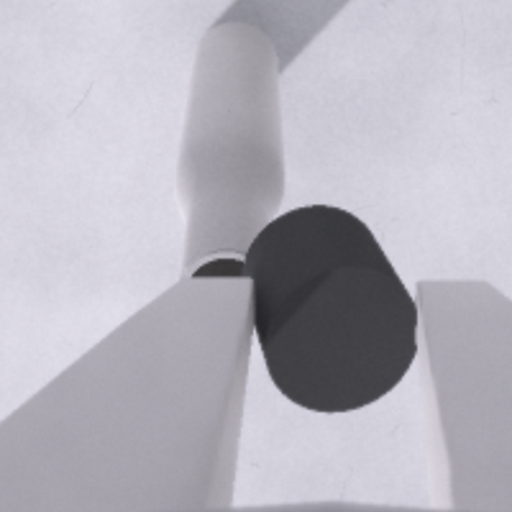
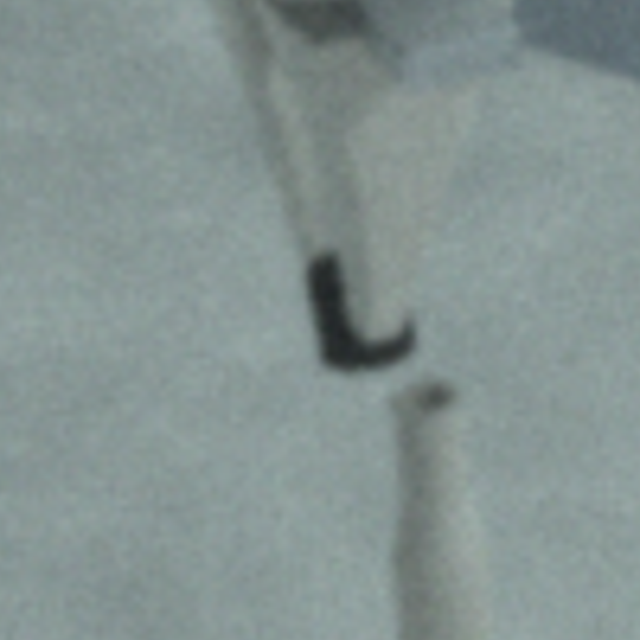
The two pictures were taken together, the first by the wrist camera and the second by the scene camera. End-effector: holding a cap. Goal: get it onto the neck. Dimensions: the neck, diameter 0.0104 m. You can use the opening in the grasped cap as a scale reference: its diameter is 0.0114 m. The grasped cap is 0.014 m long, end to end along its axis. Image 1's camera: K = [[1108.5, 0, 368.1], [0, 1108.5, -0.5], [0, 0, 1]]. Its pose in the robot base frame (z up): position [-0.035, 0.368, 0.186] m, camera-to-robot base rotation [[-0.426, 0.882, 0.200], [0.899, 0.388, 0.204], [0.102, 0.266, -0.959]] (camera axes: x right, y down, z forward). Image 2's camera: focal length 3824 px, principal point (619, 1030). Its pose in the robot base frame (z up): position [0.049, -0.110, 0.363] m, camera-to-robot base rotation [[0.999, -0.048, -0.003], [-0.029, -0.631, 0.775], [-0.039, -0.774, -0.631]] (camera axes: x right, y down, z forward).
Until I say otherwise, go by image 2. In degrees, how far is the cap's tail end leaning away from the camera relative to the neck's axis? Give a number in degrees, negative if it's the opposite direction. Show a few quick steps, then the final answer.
Leading end at (369, 353)
10 mm back along its center line: (357, 290)
If it were straight, that would be at (363, 293)
The difference has a component of 4.2 px further from the camera
At about 3.24 px/mm, that's 4.2 / 3.24 = 1.3 mm
Its tail end leans asin(1.3 / 10) = 7° that way, so its leading end points nearer to the camera
Answer: 7

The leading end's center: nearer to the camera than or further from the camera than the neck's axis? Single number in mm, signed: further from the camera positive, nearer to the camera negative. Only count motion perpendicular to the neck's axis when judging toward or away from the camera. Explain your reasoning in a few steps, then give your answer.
Image 2: leading end at (369, 353), neck at (425, 397)
Image 1: leading end at (311, 270), neck at (225, 293)
Let g be the gap along the axis, d the offset away from image 2's camera, and s the offset to the right in image 2
s ≈ -7.8 mm
In image 2 it looks 7.0 mm out along the axis: 0.87 g + 0.49 d = 7.0
In image 1 it looks 8.8 mm across the axis (right is positive): 0.95 d - 0.31 s = 8.8
Solving: g = 4.3 mm, d = 6.7 mm
Answer: 6.7
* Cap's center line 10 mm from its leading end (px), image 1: (333, 317)
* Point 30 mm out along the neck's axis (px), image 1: (217, 484)
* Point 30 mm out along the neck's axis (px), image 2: (411, 213)
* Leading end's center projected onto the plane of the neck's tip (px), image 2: (371, 379)
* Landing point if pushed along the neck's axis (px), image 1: (309, 249)
